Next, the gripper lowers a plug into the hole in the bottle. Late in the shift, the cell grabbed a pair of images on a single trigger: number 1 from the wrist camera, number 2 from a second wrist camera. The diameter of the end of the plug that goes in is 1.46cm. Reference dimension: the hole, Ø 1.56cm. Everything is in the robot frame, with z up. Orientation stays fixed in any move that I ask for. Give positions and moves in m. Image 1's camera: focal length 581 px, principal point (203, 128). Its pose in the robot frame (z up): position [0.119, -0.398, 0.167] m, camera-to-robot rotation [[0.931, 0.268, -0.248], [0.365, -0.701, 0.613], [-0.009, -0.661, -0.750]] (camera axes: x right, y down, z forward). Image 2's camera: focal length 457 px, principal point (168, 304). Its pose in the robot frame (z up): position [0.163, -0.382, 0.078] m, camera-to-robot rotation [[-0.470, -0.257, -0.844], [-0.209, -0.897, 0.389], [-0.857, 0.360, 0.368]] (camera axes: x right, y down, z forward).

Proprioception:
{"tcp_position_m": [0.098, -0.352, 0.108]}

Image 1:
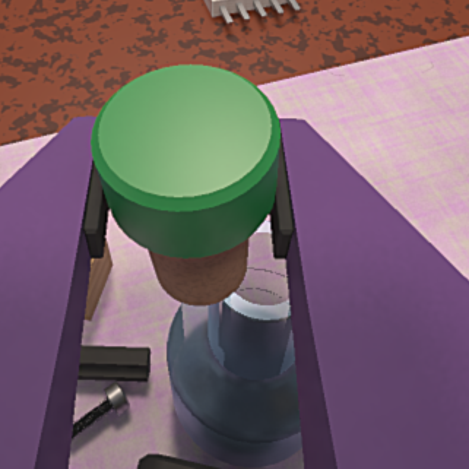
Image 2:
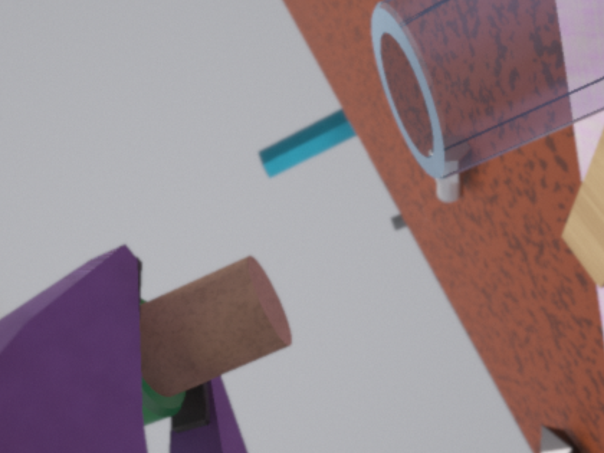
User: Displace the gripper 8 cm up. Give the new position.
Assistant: [0.098, -0.352, 0.188]

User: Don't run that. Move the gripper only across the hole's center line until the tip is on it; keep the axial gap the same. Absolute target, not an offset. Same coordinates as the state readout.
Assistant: [0.105, -0.337, 0.108]
